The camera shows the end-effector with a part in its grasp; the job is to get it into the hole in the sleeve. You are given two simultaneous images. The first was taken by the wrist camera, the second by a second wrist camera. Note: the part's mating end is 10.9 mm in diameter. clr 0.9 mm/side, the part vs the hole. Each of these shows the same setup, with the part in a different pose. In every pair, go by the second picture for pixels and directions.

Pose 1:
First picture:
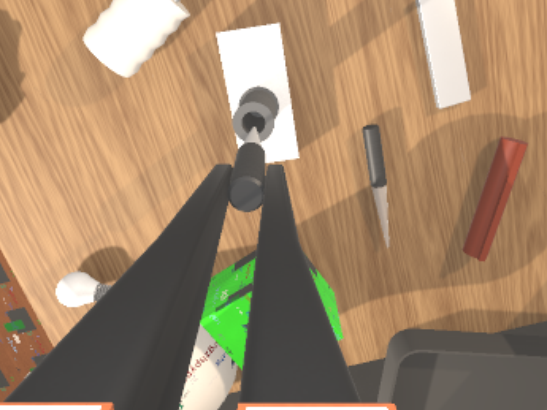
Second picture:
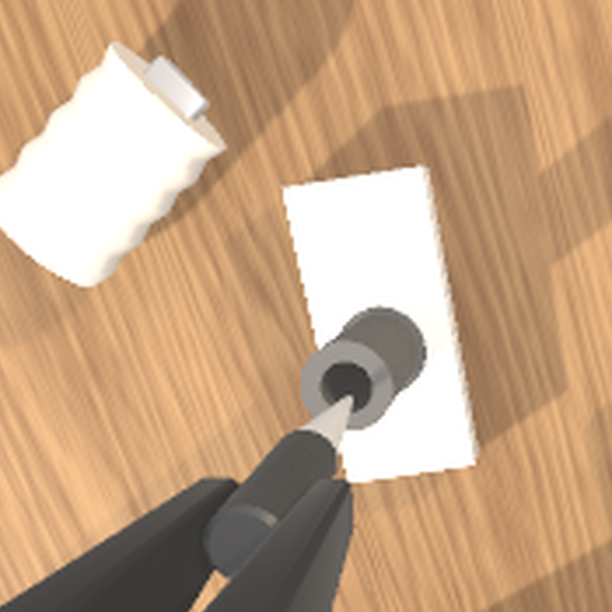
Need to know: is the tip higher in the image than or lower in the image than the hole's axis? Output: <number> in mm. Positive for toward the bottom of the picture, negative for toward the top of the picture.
3.0
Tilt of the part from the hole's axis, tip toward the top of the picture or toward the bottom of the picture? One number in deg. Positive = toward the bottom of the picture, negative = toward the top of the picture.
0
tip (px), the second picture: [348, 399]
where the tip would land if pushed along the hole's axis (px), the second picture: [348, 399]

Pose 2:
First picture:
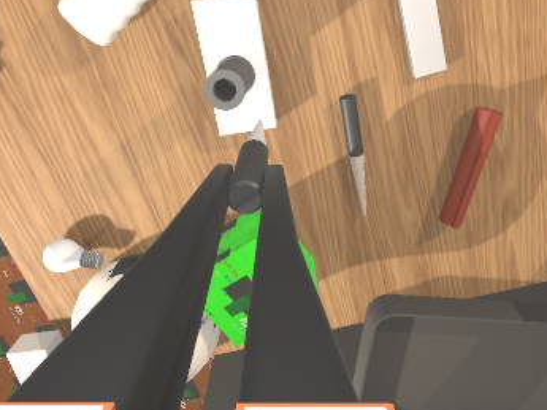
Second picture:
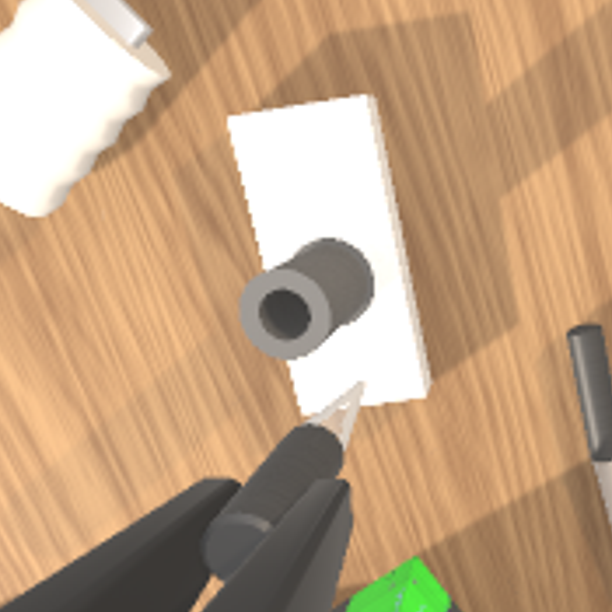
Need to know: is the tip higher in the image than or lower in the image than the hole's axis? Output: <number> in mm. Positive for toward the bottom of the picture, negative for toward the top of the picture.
14.9
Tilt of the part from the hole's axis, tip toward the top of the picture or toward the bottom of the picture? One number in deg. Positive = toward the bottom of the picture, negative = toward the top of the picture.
0
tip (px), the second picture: [362, 384]
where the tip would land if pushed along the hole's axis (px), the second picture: [369, 373]
